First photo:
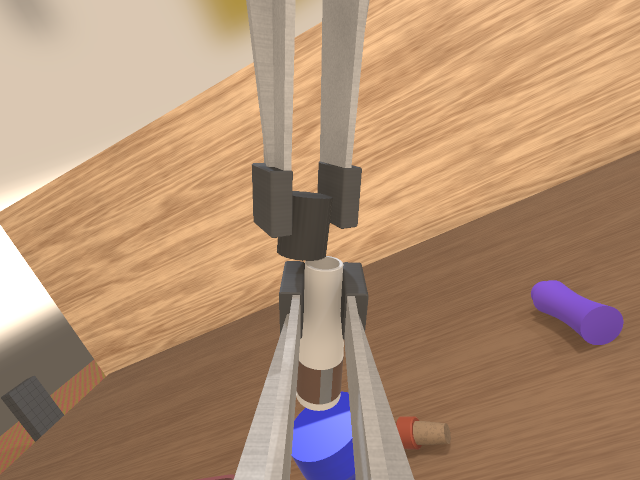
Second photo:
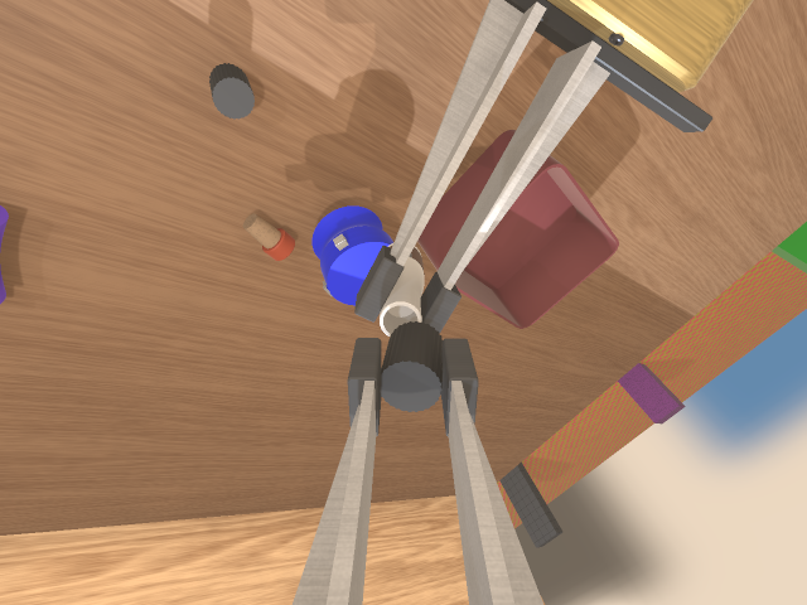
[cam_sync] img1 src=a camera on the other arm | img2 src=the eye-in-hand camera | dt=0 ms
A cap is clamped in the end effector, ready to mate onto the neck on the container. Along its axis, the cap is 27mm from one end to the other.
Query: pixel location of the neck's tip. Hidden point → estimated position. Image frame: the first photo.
(324, 262)

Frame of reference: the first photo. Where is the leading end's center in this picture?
(301, 253)

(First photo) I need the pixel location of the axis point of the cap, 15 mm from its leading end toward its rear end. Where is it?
(304, 220)

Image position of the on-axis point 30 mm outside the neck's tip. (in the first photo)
(327, 195)

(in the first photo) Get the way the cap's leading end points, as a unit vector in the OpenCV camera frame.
[-0.11, 0.97, 0.24]

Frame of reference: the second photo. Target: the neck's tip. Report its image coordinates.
(400, 321)

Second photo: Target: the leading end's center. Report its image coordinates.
(416, 345)

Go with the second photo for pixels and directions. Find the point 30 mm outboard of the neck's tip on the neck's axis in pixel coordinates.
(399, 362)

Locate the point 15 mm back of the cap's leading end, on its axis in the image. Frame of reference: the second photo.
(412, 367)

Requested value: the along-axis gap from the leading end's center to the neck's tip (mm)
1.8

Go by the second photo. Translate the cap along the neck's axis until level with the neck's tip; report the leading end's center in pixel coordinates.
(416, 343)

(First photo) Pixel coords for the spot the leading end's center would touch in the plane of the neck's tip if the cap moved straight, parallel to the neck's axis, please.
(301, 256)

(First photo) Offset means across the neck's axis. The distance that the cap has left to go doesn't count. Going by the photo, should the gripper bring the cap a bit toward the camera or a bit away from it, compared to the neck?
A bit toward the camera, 5.7 mm.

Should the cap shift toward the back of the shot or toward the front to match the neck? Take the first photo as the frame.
Toward the front

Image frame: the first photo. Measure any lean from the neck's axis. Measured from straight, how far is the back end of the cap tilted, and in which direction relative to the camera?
6.0°, away from the camera

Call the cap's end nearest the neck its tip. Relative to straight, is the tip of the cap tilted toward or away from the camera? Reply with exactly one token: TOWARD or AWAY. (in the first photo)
TOWARD

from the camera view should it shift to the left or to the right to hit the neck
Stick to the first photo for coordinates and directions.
to the right

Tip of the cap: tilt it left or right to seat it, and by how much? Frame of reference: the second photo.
Left by 6.5°

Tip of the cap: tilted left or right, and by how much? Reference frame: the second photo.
Right by 6.5°
